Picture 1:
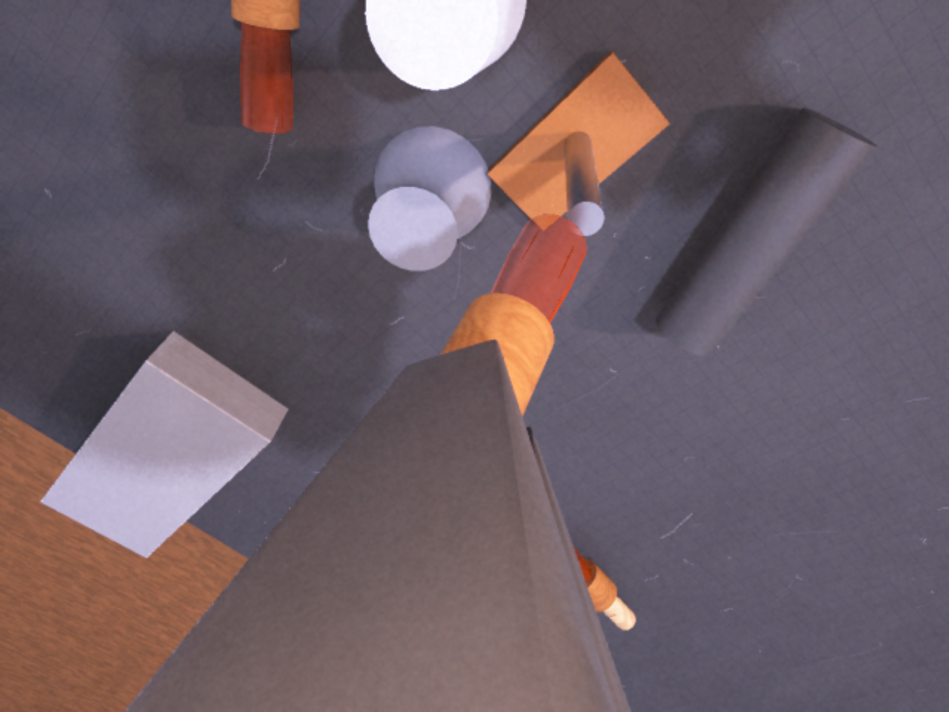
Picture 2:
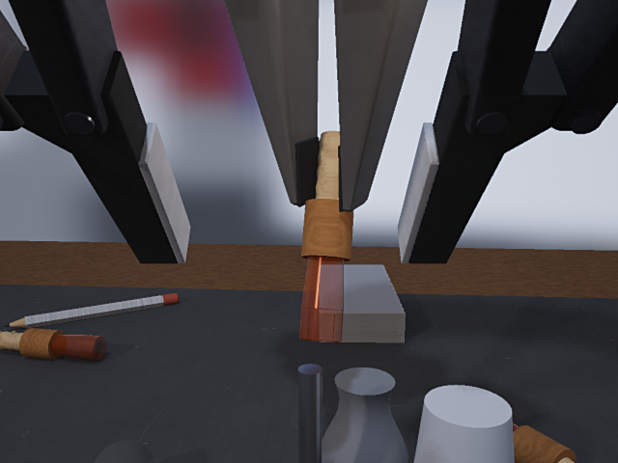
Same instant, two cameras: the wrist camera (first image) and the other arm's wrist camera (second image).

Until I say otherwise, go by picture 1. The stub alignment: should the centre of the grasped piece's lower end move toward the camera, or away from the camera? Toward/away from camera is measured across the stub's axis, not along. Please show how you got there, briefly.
Picture 1: leading end at (554, 242), stub at (585, 219)
Picture 2: leading end at (320, 340), stub at (310, 369)
Let g be the gap along the axis, d the offset away from picture 1's camera, and s the offset to the right in picture 1
s ≈ -8.2 mm
In picture 1 it looks 4.5 mm out along the axis: 0.4 g + 0.92 d + 0.06 s = 4.5
In picture 2 it looks 11.0 mm out along the axis: 0.9 g + 0.28 d - 0.33 s = 11.0
Solving: g = 8.7 mm, d = 1.6 mm
So: toward
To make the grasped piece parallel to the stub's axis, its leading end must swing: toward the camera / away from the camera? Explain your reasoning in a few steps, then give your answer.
Leading end at (554, 242)
30 mm back along its center line: (513, 321)
If it were straight, that would be at (554, 304)
The difference has a component of 19.4 px away from the camera
At about 3.97 px/mm, that's 19.4 / 3.97 = 4.9 mm
Its back end leans asin(4.9 / 30) = 9° that way, so its leading end points toward the camera
So: away
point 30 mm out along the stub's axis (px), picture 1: (591, 274)
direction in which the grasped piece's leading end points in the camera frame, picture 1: [0.38, -0.70, 0.61]
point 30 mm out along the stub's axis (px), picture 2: (310, 294)
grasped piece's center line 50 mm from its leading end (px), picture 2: (328, 215)
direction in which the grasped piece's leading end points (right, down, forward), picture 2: [-0.07, 0.99, -0.16]
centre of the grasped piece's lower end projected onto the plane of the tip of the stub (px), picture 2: (320, 360)
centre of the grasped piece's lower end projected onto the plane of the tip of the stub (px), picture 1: (554, 228)
